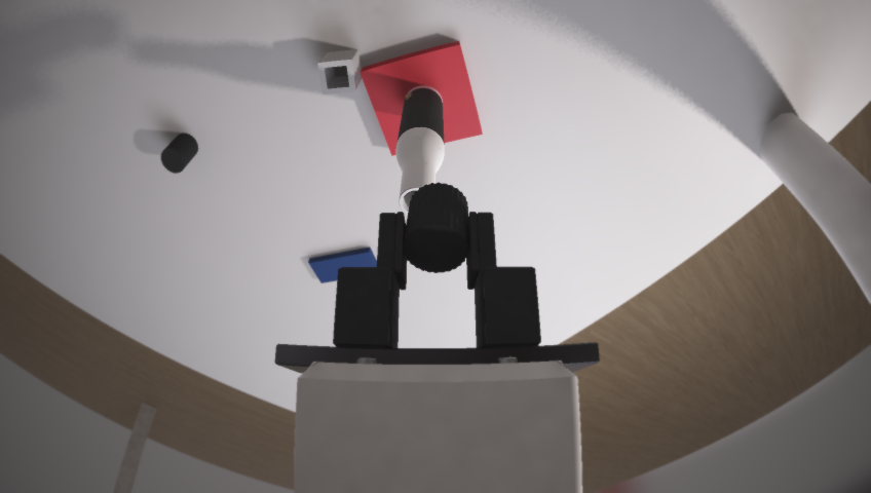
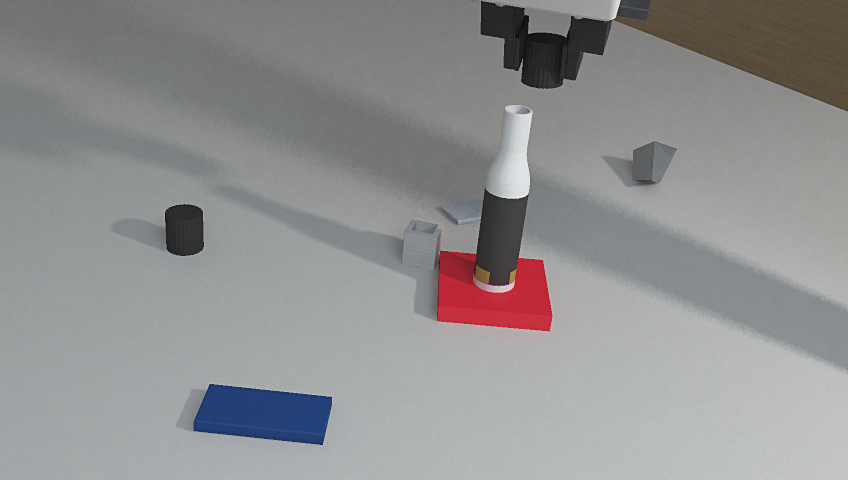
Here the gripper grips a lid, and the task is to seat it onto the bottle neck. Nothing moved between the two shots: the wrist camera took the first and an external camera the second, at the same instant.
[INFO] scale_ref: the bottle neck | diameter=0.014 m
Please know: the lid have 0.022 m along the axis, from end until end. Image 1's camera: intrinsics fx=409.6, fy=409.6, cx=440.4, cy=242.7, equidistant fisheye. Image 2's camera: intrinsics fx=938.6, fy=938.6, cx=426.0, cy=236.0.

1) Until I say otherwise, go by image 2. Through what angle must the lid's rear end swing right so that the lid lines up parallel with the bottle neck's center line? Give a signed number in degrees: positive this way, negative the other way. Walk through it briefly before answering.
Leading end at (541,82)
20 mm back along its center line: (545,41)
If it were straight, that would be at (548,42)
The difference has a component of 2.3 px left
At about 2.11 px/mm, that's 2.3 / 2.11 = 1.1 mm
Its rear end leans asin(1.1 / 20) = 3° that way, so its leading end points right
So: 3
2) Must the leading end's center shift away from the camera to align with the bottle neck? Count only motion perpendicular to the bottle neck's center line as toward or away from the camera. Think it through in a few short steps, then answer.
Image 2: leading end at (541,82), bottle neck at (518,109)
Image 1: leading end at (438,207), bottle neck at (417,202)
Let g be the gap along the axis, d the offset away from image 2's camera, and s the offset to the right in image 2
s ≈ 9.3 mm
In image 2 it looks 14.6 mm out along the axis: 0.94 g + 0.34 d = 14.6
In image 1 it looks 1.1 mm out along the axis: 0.6 g - 0.78 d - 0.18 s = 1.1
Solving: g = 13.2 mm, d = 6.6 mm
So: No
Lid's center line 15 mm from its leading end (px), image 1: (436,235)
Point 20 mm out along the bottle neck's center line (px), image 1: (415,237)
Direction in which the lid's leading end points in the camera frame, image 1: [0.05, -0.67, 0.74]
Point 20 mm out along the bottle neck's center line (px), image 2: (524,70)
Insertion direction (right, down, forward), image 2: [-0.09, 0.88, 0.47]
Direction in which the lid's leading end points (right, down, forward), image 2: [-0.04, 0.89, 0.46]
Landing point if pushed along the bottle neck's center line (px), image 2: (538,107)
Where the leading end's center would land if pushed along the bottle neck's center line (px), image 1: (438,185)
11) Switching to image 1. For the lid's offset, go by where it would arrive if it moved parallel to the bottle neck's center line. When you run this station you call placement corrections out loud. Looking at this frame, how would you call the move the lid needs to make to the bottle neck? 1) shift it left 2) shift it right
1
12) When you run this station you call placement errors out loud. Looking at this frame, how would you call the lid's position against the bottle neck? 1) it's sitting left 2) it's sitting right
2
